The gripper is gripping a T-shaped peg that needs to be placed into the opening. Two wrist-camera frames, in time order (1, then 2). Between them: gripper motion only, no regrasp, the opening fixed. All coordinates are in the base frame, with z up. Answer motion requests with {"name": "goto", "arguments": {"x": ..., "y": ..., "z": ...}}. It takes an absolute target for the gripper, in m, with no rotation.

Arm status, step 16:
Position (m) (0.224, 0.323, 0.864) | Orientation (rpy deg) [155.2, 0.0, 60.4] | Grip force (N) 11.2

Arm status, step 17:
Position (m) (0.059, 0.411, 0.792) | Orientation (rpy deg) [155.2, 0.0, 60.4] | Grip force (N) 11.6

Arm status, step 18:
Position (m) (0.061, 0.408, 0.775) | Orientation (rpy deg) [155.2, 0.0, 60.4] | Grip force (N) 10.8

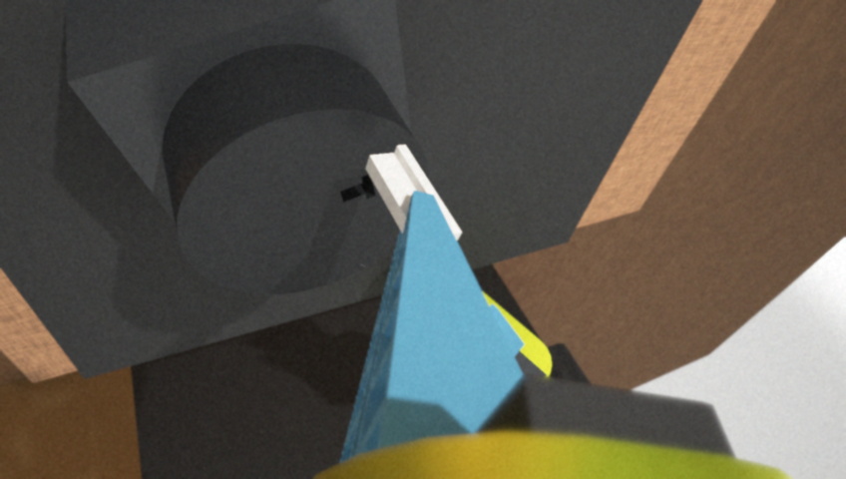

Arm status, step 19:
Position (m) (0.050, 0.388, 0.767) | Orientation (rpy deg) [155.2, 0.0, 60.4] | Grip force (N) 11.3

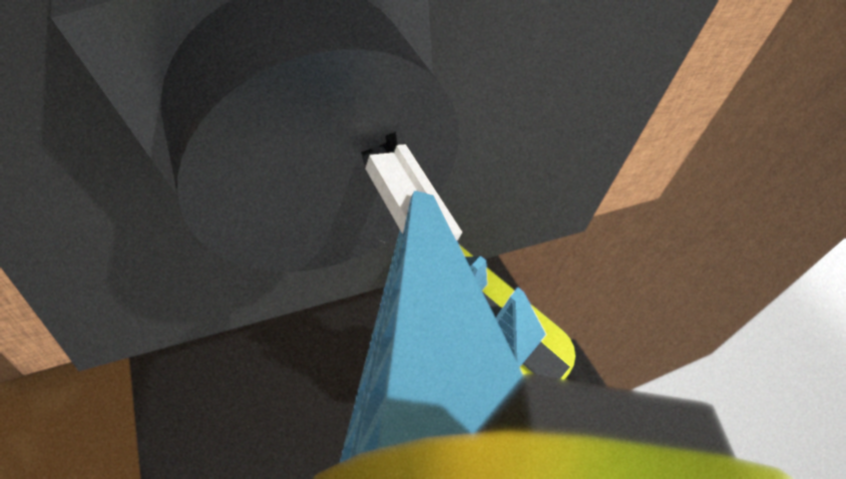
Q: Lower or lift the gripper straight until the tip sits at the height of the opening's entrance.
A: {"name": "goto", "arguments": {"x": 0.050, "y": 0.388, "z": 0.762}}
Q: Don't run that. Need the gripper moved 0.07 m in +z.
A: {"name": "goto", "arguments": {"x": 0.050, "y": 0.388, "z": 0.837}}
